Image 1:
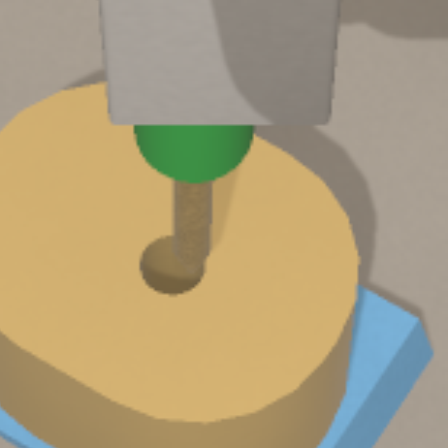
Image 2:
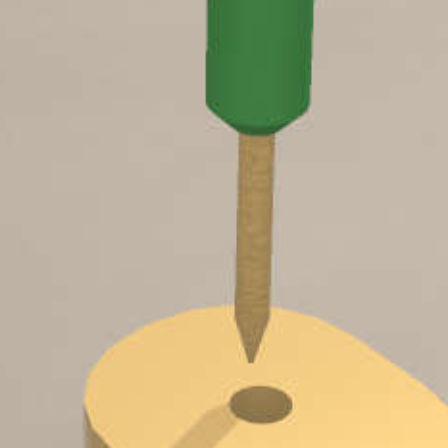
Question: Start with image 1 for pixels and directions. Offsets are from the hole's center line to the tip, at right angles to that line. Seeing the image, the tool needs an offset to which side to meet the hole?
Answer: The left

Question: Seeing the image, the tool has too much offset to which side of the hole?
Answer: The right

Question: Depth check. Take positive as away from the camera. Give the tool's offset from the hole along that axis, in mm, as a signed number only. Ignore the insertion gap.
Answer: -2

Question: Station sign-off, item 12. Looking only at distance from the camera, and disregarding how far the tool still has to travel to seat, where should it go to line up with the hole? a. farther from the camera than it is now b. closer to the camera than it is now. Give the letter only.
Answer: a

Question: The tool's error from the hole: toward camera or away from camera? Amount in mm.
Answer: Toward camera, 2 mm.

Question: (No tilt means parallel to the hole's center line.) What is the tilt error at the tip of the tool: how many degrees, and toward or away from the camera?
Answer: 3° away from the camera

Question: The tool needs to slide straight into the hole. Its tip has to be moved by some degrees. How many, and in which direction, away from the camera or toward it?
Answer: 3 degrees, toward the camera.
